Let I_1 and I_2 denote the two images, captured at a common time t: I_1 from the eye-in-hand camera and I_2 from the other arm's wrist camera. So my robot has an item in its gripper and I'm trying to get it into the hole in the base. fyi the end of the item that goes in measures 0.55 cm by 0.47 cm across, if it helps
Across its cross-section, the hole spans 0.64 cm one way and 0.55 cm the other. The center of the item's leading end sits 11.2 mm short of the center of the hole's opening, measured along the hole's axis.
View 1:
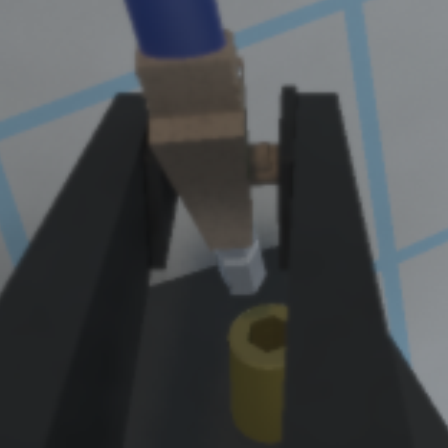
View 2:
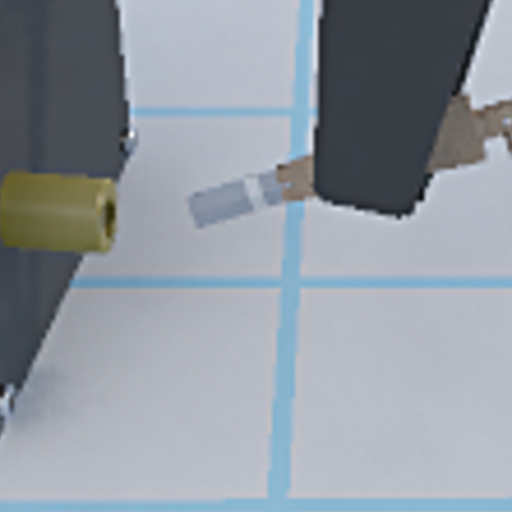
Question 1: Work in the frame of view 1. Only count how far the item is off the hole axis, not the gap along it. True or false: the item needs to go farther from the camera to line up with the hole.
True

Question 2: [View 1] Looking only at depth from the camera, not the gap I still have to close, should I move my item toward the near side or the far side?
Toward the far side.

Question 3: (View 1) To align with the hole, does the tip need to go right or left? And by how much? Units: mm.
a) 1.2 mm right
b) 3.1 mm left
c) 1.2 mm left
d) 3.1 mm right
d

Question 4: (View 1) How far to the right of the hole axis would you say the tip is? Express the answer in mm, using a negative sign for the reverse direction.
-3.1

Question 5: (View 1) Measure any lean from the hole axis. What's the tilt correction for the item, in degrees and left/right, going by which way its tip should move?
5° left

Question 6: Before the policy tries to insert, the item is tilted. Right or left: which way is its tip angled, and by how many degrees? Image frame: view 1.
Right, 5 degrees

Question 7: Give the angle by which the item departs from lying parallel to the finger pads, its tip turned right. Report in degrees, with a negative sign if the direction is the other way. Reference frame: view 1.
4

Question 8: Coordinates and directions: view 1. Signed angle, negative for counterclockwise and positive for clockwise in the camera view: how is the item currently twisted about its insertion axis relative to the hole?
22°

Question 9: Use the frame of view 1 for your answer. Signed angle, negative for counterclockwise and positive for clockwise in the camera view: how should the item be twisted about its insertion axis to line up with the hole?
-22°

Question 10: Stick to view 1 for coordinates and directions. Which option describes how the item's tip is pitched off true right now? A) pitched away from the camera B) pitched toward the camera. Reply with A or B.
A

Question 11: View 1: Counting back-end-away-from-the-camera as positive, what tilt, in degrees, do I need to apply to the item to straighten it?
21 degrees
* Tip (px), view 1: (244,277)
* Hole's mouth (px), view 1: (270,333)
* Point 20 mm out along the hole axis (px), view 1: (267,216)
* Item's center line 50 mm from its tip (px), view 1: (185,55)
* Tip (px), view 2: (193,211)
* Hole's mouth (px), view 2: (109,217)
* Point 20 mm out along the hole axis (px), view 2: (250,228)
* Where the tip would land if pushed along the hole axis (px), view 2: (115,205)
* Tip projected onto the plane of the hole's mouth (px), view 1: (246,341)
